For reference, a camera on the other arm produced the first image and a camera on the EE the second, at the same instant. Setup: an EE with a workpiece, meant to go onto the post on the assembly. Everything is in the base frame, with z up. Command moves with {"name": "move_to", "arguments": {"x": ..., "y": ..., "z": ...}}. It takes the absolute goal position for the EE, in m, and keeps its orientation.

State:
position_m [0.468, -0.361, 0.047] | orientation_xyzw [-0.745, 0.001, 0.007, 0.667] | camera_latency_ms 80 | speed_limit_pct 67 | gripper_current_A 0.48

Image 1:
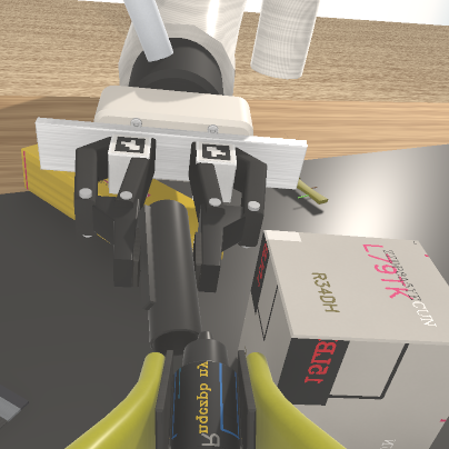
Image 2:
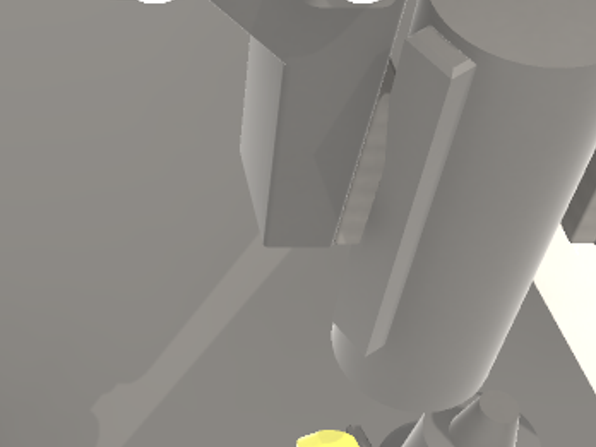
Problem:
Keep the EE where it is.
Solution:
{"name": "move_to", "arguments": {"x": 0.468, "y": -0.361, "z": 0.047}}
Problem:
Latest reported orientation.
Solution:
[-0.745, 0.001, 0.007, 0.667]
